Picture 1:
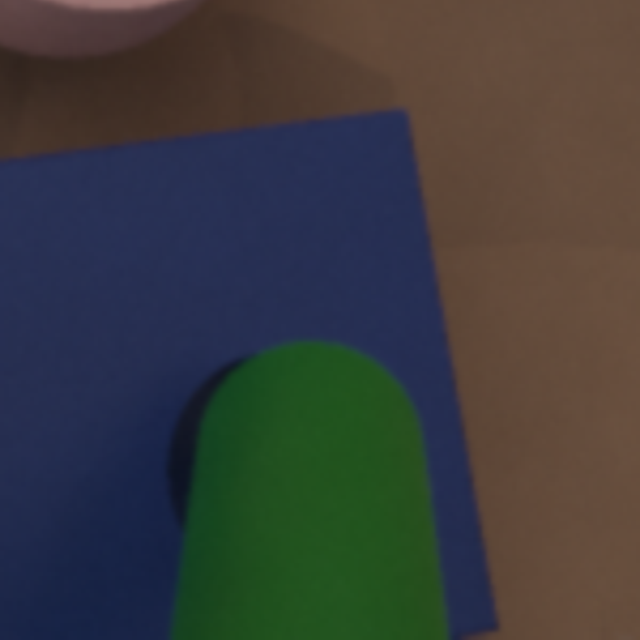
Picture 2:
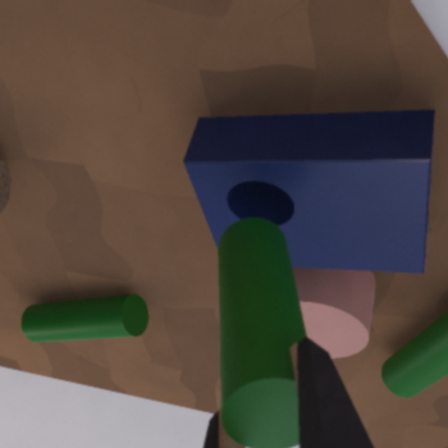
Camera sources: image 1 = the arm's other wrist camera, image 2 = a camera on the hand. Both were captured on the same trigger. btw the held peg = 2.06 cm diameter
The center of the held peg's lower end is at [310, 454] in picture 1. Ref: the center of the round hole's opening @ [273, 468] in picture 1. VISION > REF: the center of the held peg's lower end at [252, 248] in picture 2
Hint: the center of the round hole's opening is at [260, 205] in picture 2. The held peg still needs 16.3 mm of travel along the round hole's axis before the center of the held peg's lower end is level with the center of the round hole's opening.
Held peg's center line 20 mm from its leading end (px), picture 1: [310, 557]
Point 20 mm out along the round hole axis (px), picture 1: [331, 463]
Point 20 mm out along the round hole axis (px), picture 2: [246, 257]
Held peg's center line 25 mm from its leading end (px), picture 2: [258, 295]
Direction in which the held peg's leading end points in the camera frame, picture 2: [-0.01, -0.57, 0.82]
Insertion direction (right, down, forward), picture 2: [0.23, -0.84, 0.49]
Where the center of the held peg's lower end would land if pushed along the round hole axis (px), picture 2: [263, 207]
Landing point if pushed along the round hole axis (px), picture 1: [265, 459]
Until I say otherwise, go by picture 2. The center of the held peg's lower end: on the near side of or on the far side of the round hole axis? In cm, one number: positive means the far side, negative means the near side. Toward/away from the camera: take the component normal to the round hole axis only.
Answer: 0.06
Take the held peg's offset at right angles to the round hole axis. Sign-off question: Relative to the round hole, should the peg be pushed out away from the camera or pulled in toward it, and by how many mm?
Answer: In toward the camera, 0.6 mm
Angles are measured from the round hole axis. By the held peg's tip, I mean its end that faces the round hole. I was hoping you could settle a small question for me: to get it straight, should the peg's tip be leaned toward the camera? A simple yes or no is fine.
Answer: Yes
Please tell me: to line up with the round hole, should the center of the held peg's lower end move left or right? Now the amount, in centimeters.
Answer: 0.10 cm left
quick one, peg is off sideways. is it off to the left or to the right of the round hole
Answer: to the right
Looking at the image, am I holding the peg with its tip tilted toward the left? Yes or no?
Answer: Yes
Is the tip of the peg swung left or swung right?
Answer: It's swung left.
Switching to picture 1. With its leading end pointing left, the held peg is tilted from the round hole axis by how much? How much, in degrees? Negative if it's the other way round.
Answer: -14.6
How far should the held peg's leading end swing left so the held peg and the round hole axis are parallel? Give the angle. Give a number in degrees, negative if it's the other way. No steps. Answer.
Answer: 14.6
